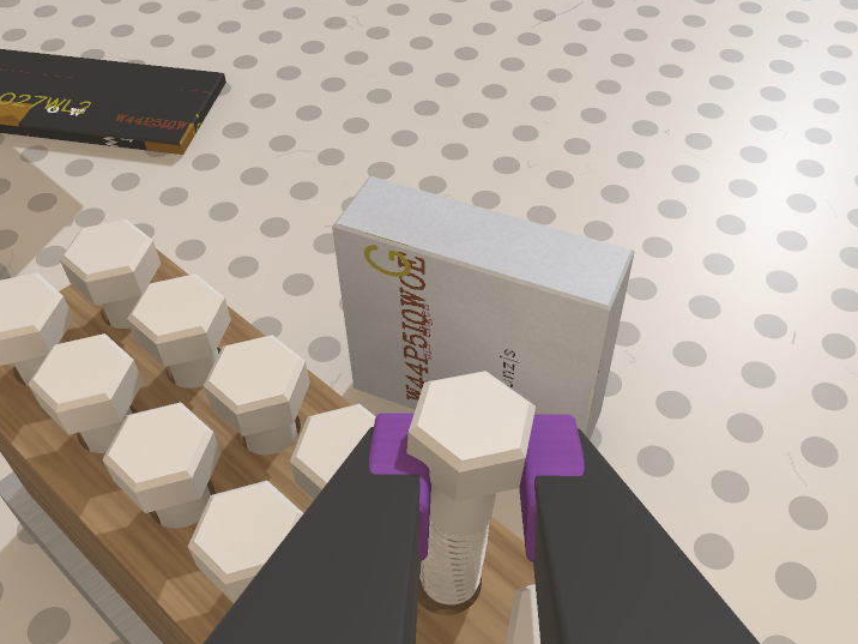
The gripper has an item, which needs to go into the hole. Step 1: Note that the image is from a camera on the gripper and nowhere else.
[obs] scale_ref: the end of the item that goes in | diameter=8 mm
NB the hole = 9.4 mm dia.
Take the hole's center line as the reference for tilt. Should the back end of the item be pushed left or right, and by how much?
Left, 5°
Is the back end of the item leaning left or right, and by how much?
Right, 5°
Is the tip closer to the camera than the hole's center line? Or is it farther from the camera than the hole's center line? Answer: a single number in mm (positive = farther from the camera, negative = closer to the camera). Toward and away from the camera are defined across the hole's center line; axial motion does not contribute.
-0.5
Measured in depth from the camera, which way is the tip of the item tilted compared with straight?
Toward the camera
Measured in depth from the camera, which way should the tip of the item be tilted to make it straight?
Away from the camera
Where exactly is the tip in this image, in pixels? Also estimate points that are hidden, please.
(449, 578)
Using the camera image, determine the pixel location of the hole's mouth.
(446, 581)
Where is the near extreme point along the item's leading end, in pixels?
(450, 605)
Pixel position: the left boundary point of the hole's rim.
(411, 581)
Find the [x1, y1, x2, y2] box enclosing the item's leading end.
[420, 553, 478, 605]
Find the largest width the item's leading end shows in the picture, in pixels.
58 px
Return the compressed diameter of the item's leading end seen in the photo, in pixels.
52 px
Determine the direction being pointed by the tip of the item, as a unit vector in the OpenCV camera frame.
[-0.08, 0.71, 0.70]
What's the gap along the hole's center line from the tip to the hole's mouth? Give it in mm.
1.9 mm
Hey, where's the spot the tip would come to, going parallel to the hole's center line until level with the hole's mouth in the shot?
(449, 585)
